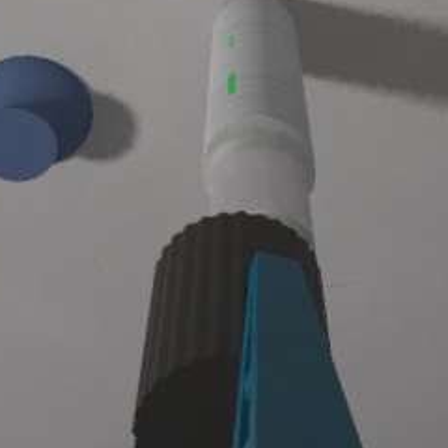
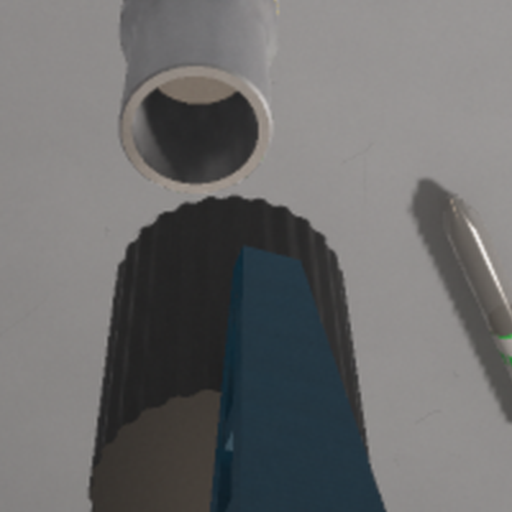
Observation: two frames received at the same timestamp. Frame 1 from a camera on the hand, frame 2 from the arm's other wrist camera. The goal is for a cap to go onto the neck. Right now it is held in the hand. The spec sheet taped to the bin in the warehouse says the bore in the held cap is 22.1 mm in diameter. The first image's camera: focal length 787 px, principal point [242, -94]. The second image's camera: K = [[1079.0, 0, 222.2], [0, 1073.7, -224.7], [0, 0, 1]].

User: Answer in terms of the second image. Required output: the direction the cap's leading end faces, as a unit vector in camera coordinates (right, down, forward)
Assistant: [0.00, -0.30, 0.96]
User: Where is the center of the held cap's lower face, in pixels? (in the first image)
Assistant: [237, 281]
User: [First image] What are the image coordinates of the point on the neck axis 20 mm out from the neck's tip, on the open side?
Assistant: [264, 346]
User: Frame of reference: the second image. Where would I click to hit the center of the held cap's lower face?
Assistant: [229, 290]
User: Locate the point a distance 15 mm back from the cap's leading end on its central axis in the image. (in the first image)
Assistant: [237, 359]
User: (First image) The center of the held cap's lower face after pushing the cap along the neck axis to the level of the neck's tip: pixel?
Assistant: [238, 211]
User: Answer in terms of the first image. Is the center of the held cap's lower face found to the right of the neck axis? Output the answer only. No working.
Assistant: no
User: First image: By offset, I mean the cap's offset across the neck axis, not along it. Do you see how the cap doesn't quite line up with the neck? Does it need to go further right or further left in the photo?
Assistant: It needs to go further right.
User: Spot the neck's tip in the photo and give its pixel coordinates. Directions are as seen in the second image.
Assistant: [195, 131]
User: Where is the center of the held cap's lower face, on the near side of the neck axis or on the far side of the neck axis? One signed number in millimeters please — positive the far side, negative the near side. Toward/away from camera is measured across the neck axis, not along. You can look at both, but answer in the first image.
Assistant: -10.1
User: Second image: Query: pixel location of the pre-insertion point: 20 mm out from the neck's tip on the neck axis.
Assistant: [191, 239]
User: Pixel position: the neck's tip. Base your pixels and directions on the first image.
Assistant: [261, 257]
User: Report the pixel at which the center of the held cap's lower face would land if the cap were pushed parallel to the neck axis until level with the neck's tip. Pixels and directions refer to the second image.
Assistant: [228, 195]
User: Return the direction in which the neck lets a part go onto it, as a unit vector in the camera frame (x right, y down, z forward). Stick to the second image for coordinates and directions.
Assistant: [0.00, -0.30, 0.96]
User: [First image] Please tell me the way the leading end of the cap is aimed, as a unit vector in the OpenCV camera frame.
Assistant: [0.00, -0.30, 0.96]
